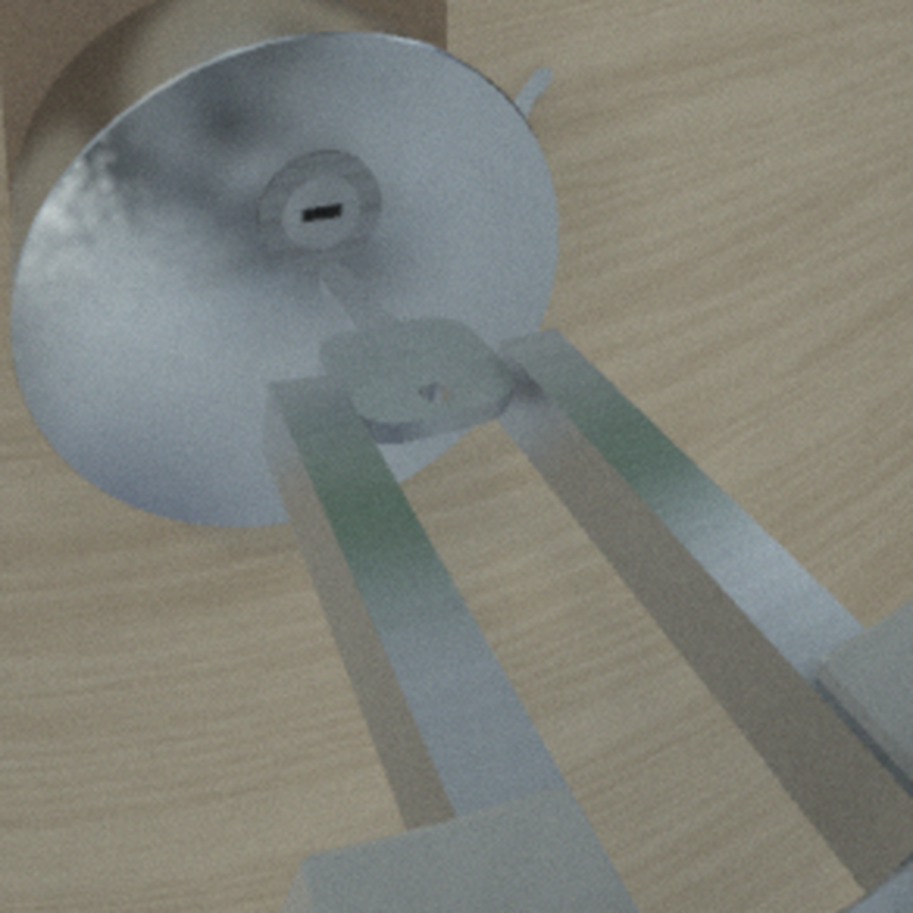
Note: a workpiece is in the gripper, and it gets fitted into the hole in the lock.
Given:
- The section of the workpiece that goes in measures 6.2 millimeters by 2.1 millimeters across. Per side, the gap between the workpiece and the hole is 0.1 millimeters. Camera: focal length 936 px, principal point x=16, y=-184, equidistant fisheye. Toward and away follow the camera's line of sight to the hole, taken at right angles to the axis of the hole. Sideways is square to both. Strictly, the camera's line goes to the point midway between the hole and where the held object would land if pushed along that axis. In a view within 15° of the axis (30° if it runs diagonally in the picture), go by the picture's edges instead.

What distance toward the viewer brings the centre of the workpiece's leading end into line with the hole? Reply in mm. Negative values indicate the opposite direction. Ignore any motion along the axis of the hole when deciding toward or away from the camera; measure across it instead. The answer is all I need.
+6.5
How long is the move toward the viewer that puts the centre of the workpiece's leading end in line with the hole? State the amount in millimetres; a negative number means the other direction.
+6.5
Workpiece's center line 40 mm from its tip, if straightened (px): x=435, y=415
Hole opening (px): x=321, y=213
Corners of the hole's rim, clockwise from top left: x=301, y=209, x=341, y=203, x=341, y=216, x=301, y=223
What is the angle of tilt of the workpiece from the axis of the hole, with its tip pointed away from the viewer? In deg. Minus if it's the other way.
-2
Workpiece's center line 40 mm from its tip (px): x=446, y=418
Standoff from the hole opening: 4.8 mm
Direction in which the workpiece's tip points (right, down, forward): [-0.03, 0.00, 1.00]
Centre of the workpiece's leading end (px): x=331, y=269
